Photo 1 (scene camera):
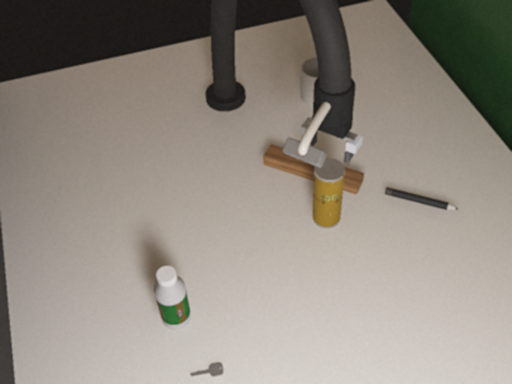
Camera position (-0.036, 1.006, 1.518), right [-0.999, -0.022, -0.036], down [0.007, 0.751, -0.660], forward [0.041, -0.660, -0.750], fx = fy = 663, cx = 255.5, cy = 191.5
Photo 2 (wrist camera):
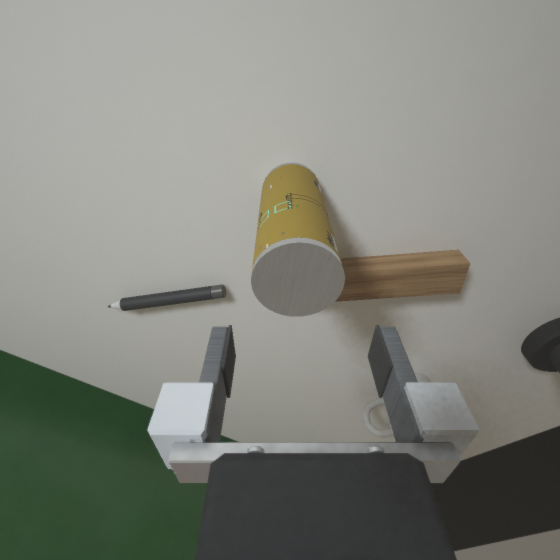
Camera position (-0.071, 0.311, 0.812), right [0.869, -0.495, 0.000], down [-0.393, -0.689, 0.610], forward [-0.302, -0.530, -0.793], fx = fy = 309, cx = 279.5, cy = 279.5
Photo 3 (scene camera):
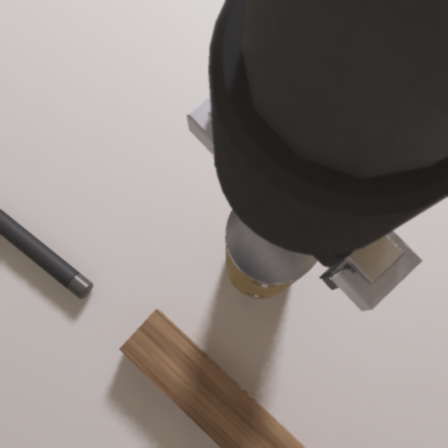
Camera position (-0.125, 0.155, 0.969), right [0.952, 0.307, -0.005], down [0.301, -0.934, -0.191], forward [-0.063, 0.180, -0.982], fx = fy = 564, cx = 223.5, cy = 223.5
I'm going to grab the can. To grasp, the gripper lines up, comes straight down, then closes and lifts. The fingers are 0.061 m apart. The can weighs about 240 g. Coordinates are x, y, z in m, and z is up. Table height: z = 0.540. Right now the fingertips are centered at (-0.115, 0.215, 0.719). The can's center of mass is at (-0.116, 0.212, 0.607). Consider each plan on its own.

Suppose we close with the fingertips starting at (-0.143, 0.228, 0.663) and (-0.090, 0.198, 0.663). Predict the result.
It's held firmly, and lifts cleanly.

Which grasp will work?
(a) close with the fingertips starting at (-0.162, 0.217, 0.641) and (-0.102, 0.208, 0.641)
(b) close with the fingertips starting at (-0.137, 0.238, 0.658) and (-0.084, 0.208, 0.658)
(b)

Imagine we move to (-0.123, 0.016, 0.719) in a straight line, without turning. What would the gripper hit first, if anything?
Nothing

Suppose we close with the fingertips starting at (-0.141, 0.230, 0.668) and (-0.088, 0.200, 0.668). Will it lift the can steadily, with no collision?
Yes

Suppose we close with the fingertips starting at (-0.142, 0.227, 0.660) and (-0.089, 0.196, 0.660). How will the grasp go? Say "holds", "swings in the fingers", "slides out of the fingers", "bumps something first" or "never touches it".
holds

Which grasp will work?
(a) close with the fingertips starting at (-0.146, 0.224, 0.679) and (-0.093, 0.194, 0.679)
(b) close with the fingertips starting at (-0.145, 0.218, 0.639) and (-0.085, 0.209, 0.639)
(b)

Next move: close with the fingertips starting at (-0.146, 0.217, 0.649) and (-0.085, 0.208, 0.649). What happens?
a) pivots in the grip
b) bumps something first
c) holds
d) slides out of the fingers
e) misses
c

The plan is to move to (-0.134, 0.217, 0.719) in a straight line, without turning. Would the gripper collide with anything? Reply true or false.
false

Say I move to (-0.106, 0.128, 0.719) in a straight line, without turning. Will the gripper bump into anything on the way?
No.
